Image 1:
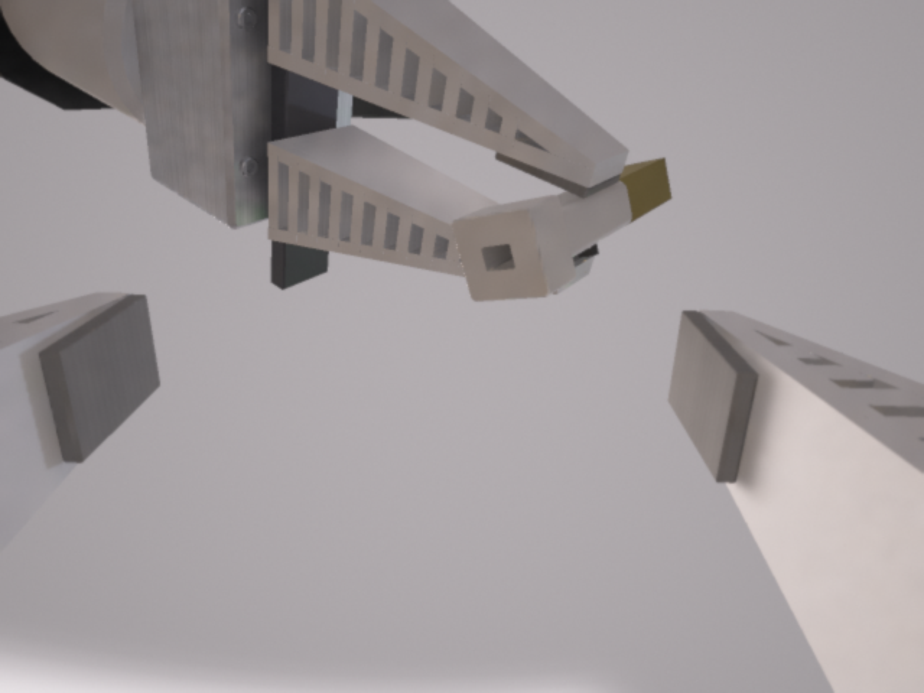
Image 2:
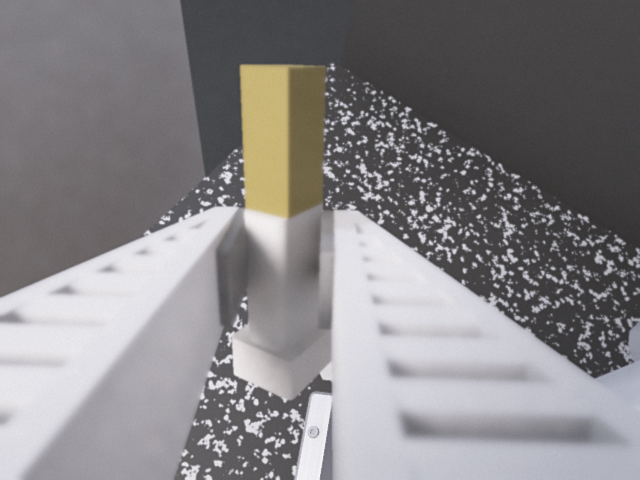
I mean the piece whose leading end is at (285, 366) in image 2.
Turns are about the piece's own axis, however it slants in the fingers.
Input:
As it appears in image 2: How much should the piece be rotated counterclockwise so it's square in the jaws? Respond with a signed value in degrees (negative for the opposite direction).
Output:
31
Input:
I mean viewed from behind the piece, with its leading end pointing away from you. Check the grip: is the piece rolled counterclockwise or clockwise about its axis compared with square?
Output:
clockwise
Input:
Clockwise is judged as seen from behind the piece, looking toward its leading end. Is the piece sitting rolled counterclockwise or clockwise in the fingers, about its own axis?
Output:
clockwise
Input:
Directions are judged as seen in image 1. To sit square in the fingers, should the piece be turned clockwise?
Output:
yes
